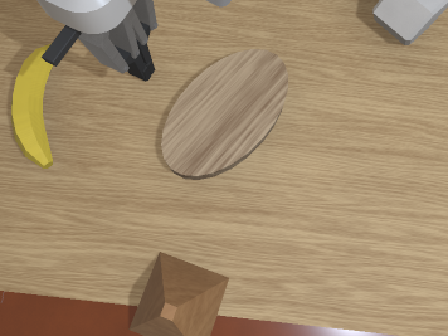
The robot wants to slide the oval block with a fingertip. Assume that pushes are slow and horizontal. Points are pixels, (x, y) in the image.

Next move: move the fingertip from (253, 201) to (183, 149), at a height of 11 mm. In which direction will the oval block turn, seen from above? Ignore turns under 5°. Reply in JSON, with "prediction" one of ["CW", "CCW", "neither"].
{"prediction": "CW"}
